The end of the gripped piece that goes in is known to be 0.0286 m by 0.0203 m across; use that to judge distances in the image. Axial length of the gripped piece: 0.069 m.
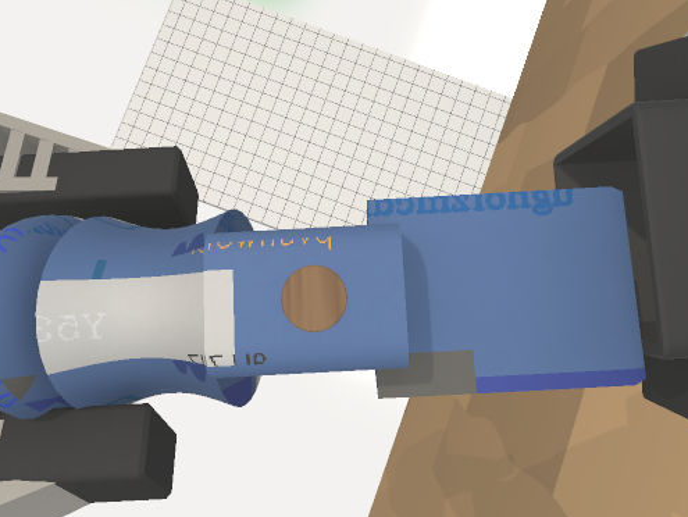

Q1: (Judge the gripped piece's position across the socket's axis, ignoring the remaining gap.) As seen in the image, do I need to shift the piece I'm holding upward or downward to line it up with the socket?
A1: upward
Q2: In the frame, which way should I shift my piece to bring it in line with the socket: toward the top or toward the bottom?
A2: top
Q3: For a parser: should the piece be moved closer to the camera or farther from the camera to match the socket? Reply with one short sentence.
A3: It should be moved closer to the camera.
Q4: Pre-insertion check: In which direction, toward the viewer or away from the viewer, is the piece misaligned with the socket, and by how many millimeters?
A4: Away from the viewer, 2 mm
